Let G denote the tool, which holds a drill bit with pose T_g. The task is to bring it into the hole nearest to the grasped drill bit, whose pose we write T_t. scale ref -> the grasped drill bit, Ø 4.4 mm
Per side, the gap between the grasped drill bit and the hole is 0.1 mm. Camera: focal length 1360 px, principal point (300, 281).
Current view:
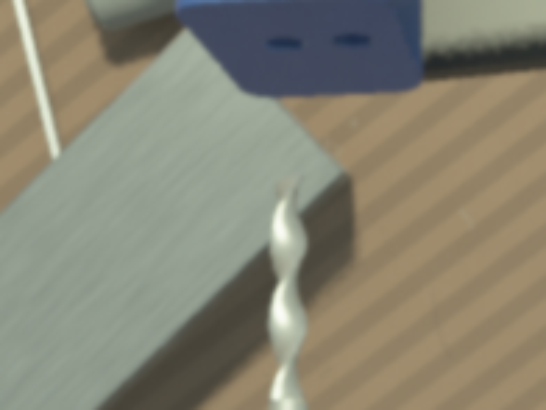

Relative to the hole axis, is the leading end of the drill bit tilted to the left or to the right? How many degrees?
left, 1 deg
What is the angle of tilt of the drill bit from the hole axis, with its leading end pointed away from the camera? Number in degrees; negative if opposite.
21
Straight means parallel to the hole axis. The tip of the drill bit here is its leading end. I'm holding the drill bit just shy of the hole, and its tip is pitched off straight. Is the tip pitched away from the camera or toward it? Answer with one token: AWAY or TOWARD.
AWAY
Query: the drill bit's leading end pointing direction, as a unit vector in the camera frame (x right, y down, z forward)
[0.00, -0.87, 0.50]
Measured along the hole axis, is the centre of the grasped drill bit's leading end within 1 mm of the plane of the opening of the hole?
no
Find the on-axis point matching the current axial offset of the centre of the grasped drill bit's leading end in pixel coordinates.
(282, 180)
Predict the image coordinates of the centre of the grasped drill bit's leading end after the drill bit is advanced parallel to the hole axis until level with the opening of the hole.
(290, 47)
